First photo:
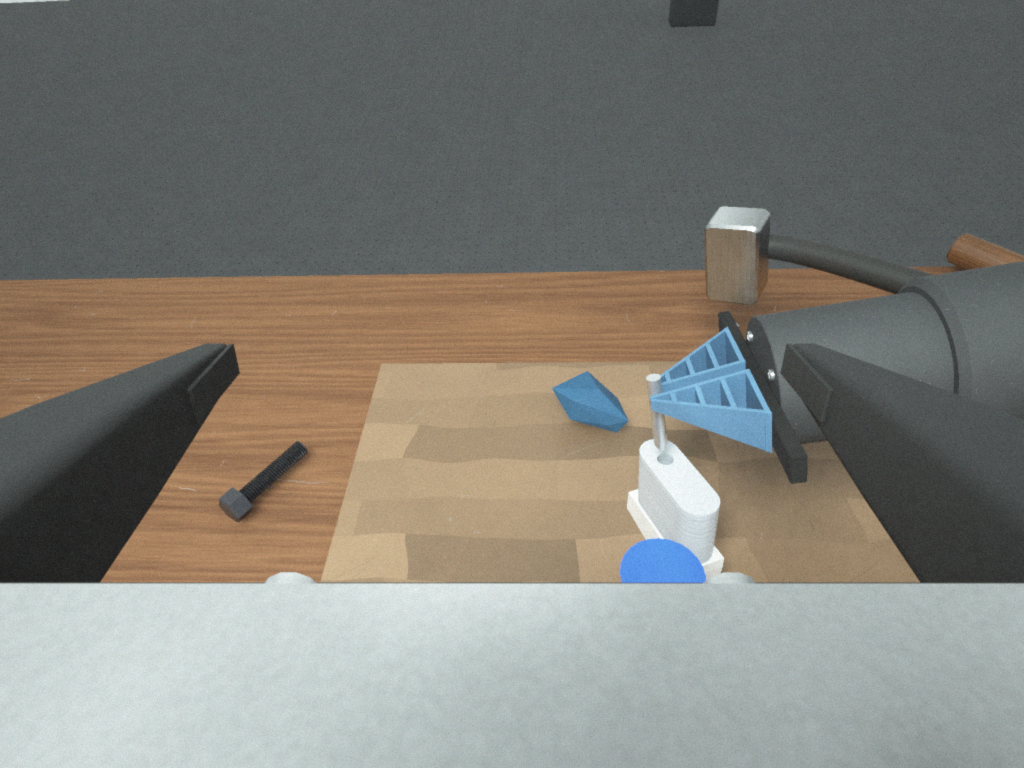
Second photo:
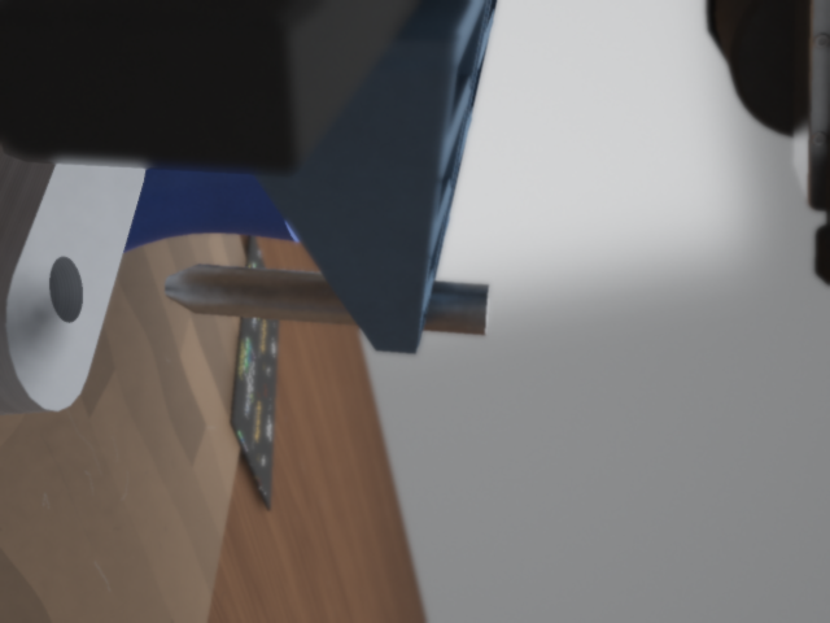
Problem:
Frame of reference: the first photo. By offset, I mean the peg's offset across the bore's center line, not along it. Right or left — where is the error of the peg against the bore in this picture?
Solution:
Left
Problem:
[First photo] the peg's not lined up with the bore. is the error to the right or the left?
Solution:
to the left
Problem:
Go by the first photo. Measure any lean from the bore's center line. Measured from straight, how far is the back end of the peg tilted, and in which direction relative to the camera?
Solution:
4°, away from the camera
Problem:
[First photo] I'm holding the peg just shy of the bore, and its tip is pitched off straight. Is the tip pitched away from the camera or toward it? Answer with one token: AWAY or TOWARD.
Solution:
TOWARD
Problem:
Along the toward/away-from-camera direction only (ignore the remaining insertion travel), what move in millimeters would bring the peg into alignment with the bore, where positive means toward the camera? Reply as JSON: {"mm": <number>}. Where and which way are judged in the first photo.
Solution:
{"mm": -4.9}
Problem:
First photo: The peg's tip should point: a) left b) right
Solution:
a
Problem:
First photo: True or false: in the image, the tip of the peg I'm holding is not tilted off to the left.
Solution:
True
